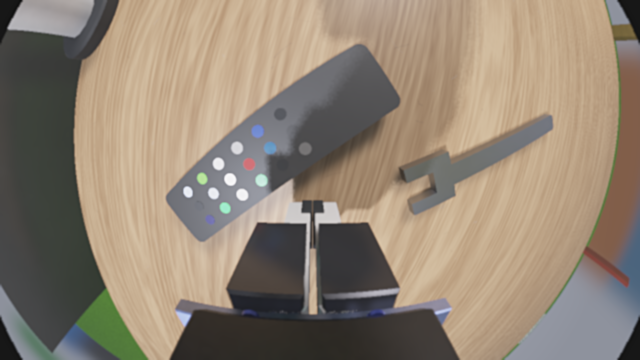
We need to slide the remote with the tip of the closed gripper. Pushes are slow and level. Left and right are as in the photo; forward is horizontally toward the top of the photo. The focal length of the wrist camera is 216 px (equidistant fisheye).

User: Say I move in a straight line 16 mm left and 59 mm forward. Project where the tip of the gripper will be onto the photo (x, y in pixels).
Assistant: (284, 125)

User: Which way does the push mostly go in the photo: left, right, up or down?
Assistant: up

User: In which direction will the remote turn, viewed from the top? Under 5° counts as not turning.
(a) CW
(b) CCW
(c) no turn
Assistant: b
